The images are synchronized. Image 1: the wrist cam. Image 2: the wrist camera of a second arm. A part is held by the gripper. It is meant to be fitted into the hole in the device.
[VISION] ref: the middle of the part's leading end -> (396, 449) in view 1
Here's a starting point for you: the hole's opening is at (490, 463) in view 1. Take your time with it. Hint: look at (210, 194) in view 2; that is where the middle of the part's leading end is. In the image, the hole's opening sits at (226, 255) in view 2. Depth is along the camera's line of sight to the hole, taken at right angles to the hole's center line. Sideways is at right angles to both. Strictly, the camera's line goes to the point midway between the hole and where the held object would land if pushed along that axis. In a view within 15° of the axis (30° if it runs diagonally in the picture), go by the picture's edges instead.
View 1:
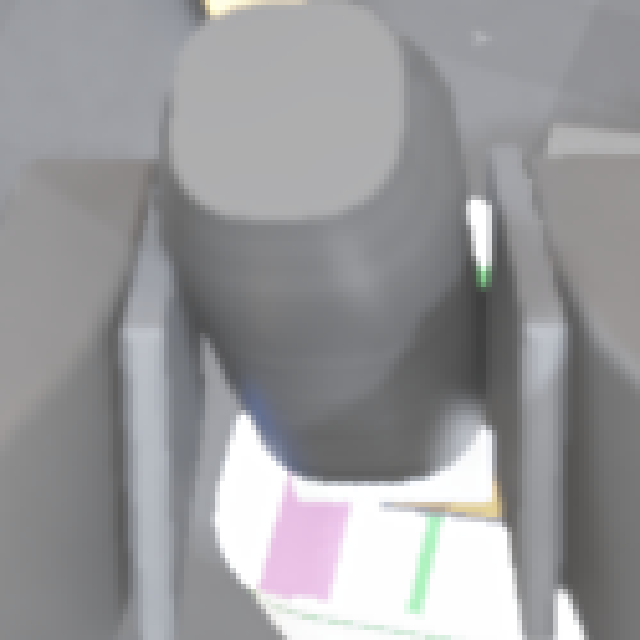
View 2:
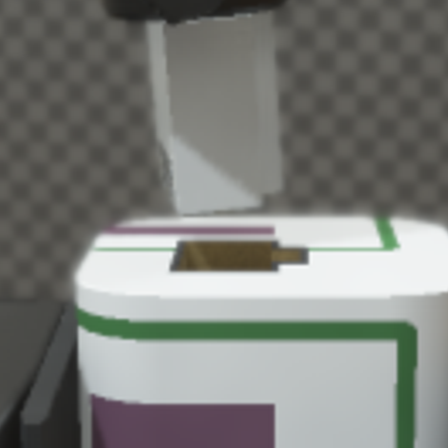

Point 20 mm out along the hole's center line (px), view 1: (431, 328)
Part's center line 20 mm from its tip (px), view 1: (359, 335)
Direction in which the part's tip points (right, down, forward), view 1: [0.12, 0.39, 0.91]
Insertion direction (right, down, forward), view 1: [0.21, 0.46, 0.86]
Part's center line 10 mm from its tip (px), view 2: (200, 69)
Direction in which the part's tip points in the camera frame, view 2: [0.06, 0.93, 0.37]
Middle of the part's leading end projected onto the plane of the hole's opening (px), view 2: (210, 243)
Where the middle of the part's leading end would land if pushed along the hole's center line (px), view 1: (408, 473)

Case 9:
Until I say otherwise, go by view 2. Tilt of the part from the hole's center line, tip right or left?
Right

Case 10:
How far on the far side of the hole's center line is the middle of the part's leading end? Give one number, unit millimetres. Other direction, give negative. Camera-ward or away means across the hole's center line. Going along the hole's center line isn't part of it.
5

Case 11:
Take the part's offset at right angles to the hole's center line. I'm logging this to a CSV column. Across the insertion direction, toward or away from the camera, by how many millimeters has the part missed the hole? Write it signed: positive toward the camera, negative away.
-5

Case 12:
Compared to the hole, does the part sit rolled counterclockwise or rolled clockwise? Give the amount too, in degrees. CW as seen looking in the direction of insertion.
Counterclockwise, 11°

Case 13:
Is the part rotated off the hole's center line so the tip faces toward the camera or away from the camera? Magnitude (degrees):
Away, 7°
